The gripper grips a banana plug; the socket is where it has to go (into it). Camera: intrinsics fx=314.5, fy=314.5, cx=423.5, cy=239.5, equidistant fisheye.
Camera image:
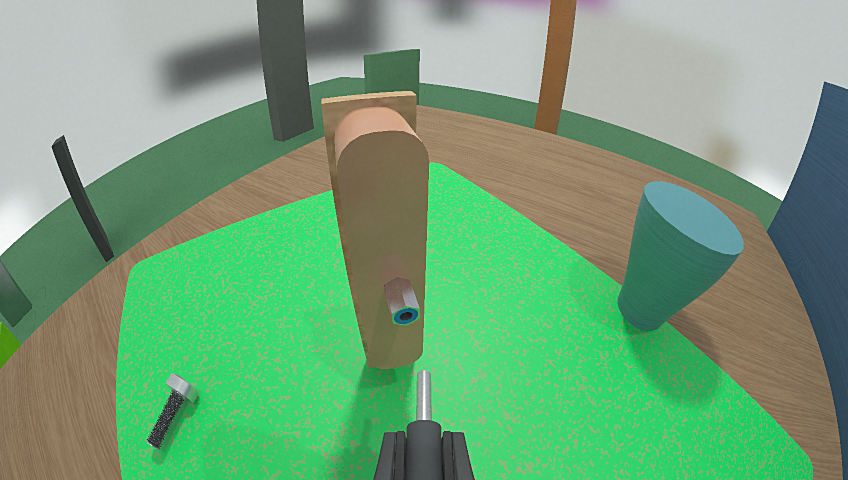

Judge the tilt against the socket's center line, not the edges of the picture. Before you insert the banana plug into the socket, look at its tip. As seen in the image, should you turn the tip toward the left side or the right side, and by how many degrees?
The left side, 14 degrees
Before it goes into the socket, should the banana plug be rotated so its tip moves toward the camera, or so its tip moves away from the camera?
It should be rotated so its tip moves toward the camera.
